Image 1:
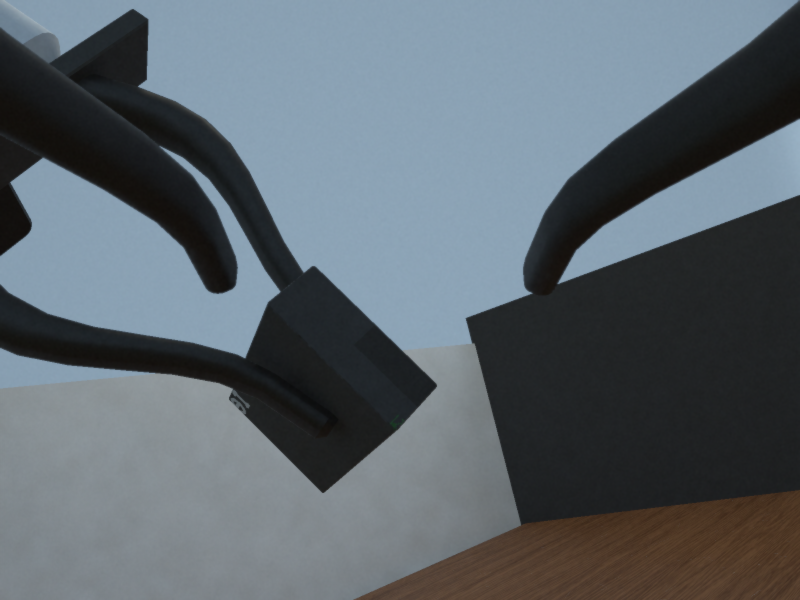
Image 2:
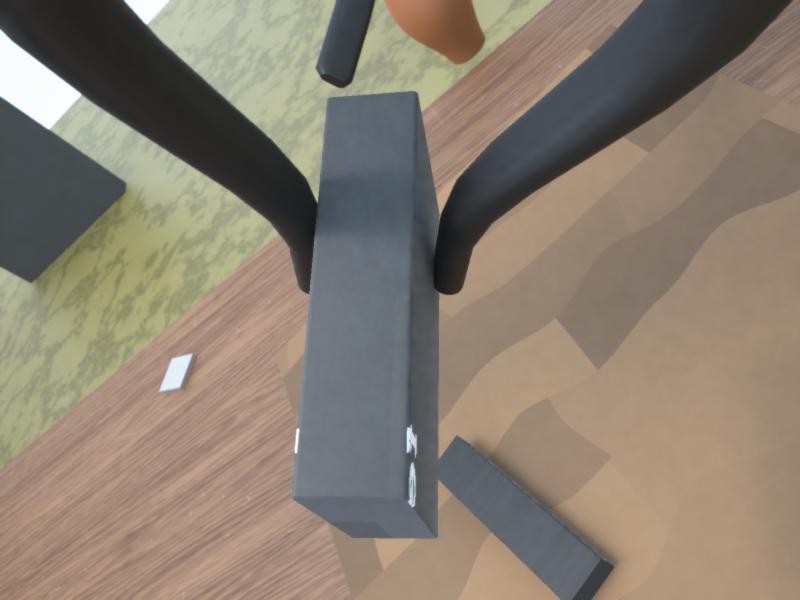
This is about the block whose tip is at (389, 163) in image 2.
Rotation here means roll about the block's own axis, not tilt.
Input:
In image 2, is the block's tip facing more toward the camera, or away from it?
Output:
away
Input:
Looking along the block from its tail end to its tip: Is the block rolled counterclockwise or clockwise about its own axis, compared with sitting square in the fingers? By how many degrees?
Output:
counterclockwise, 10°
